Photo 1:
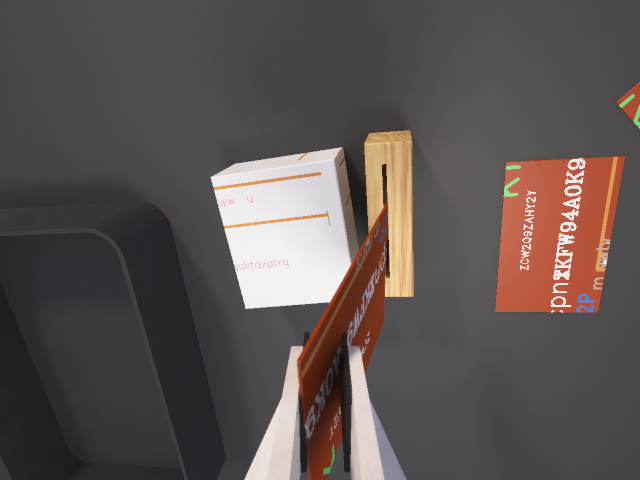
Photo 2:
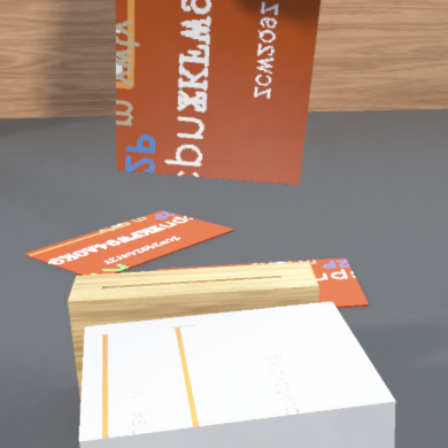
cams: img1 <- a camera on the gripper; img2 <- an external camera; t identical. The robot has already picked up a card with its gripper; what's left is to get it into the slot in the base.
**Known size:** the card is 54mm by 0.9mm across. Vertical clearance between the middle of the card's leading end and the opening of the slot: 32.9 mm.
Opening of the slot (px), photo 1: (386, 223)
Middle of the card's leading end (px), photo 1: (384, 266)
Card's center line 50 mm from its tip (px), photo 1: (349, 348)
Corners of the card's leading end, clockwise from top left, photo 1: (385, 206), (388, 207), (384, 318), (381, 317)
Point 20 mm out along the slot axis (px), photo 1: (384, 238)
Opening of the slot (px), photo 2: (192, 282)
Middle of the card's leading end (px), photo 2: (208, 177)
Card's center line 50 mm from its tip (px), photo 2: (218, 7)
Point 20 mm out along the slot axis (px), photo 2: (188, 220)
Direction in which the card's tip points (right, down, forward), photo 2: [-0.11, 0.85, 0.52]
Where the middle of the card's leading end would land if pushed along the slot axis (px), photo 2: (214, 280)
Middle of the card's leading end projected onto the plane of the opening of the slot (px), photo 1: (386, 237)

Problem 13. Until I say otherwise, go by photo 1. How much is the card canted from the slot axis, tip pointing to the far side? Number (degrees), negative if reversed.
-7

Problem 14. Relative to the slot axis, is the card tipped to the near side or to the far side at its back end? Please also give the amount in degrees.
Far side, 7°

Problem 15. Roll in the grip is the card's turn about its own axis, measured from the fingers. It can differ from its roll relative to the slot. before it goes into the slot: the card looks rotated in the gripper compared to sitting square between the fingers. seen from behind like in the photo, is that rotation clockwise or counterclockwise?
counterclockwise

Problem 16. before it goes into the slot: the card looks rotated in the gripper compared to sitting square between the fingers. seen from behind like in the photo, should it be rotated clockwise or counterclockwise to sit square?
clockwise

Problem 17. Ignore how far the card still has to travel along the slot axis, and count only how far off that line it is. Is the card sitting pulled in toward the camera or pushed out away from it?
Pushed out away from the camera, 6.8 mm.

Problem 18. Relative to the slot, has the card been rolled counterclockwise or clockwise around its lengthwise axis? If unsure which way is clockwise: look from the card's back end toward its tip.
Clockwise

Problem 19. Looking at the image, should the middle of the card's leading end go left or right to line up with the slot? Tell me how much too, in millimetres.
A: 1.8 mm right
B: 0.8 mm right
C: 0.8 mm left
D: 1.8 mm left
C

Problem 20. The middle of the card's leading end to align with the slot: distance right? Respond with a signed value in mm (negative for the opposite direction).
-0.8

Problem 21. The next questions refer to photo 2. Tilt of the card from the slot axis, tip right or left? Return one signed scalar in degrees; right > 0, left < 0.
-6
